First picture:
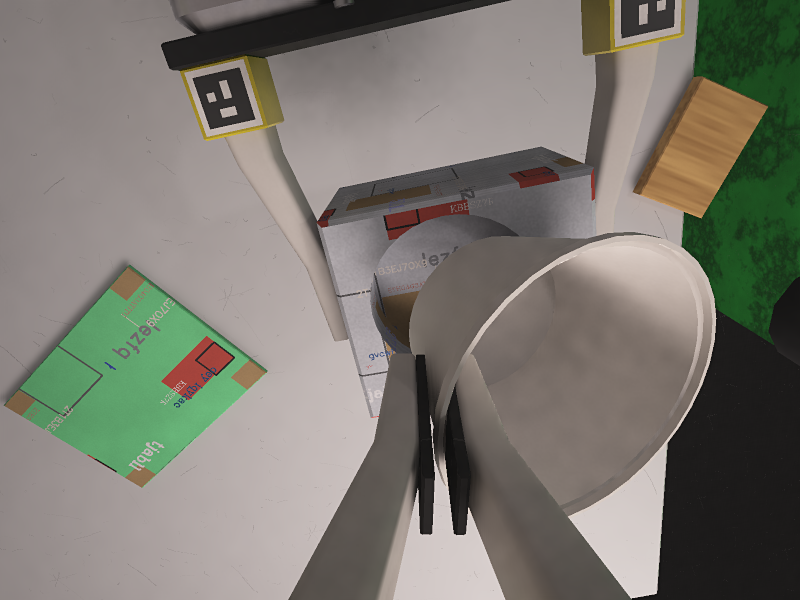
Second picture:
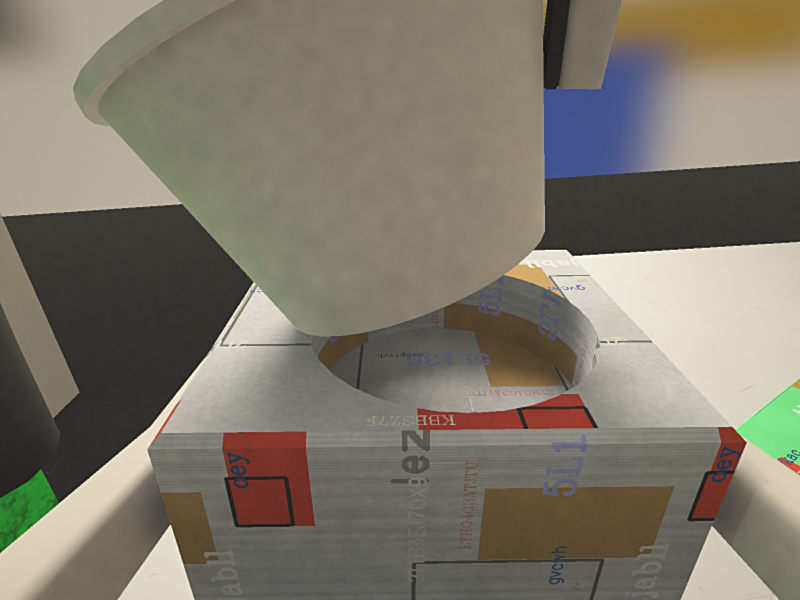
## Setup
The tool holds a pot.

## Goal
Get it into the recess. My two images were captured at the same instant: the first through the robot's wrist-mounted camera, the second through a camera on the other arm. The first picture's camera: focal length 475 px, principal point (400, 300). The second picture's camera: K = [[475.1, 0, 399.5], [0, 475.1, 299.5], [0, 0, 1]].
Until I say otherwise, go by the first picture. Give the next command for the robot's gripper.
Tilt the pot's back end 20° left and 7° closer to the camera, pivoting on its leading end. Shift the pot 6.2 mm left and 3.1 mm closer to the camera. Then guide it straight in.
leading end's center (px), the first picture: (486, 317)
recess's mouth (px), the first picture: (456, 299)
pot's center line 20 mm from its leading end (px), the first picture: (533, 354)
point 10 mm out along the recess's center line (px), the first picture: (460, 315)
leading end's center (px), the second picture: (412, 264)
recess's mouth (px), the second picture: (450, 321)
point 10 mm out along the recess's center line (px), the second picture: (453, 267)
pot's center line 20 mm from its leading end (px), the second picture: (366, 147)
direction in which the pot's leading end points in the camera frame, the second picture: [0.37, 0.86, 0.35]
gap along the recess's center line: 9.7 mm
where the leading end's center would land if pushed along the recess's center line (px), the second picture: (412, 315)
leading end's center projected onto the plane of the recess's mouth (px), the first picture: (480, 302)
